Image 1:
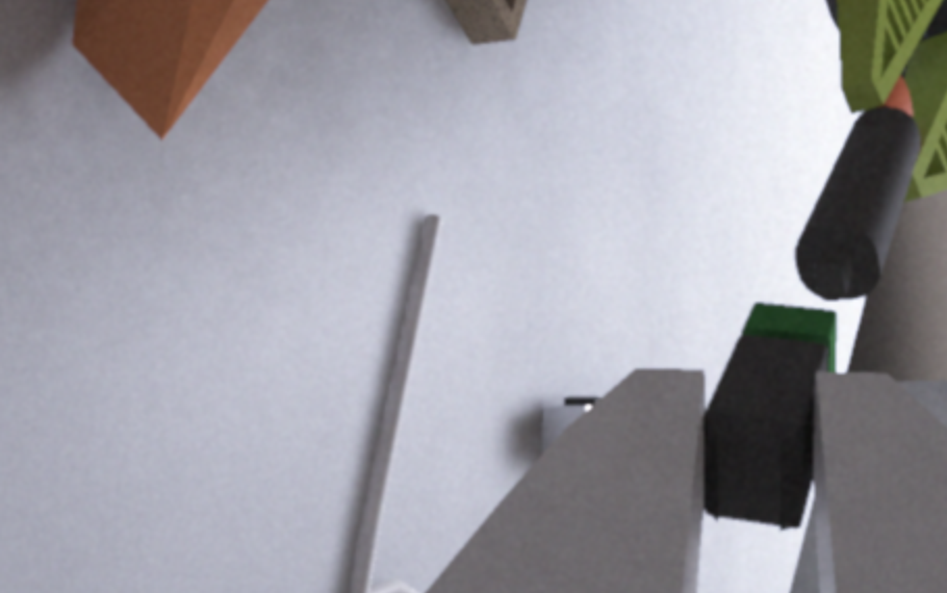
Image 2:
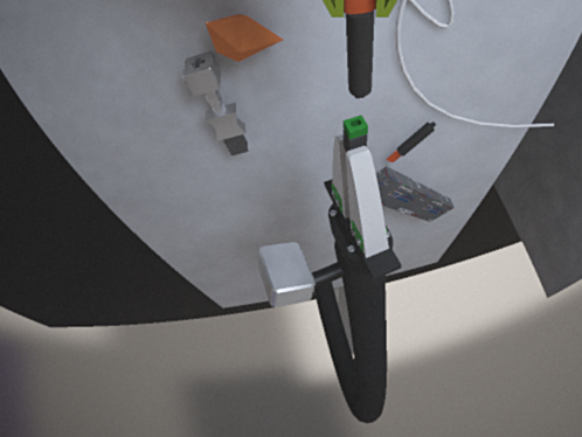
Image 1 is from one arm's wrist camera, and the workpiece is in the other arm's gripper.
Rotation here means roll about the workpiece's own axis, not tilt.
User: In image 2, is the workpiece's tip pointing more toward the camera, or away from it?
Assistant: away

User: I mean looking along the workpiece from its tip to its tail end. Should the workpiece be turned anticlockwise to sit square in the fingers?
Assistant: yes
